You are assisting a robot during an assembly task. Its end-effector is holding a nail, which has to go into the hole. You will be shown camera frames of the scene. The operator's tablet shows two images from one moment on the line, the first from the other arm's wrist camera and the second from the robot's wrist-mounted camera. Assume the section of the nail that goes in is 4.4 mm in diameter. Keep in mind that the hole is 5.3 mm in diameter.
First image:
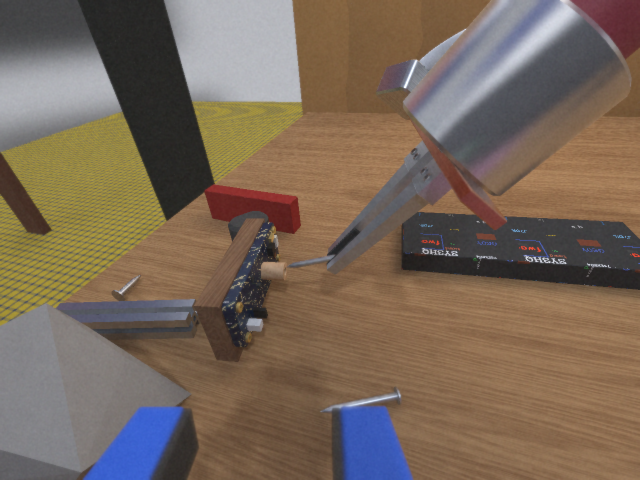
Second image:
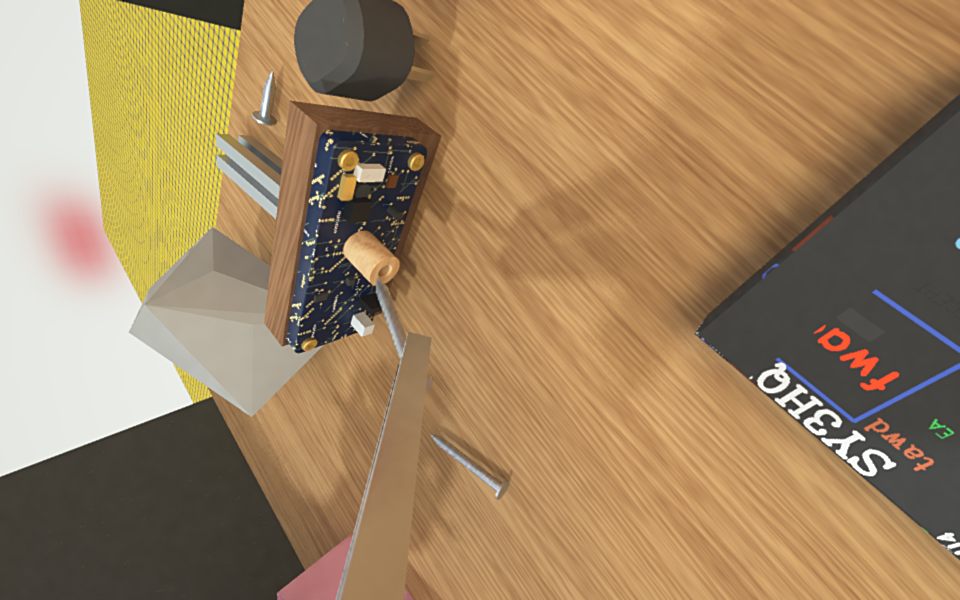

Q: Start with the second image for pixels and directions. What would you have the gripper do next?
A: Swing the nail's tail end 18° right and 11° farther from the camera, pivoting on its leading end. Shift the nail 3.3 mm right and 3.2 mm farther from the camera. Then guide it straight in.
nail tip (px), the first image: (286, 266)
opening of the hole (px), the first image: (285, 271)
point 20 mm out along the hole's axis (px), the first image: (311, 272)
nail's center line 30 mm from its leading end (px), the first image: (323, 259)
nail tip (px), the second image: (377, 276)
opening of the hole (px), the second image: (385, 271)
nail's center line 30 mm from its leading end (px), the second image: (401, 343)
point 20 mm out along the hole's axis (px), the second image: (419, 305)
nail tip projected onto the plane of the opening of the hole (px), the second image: (374, 274)
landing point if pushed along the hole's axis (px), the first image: (284, 266)
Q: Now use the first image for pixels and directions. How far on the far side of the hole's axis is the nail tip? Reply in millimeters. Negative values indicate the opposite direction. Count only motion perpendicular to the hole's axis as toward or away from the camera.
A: -3.1
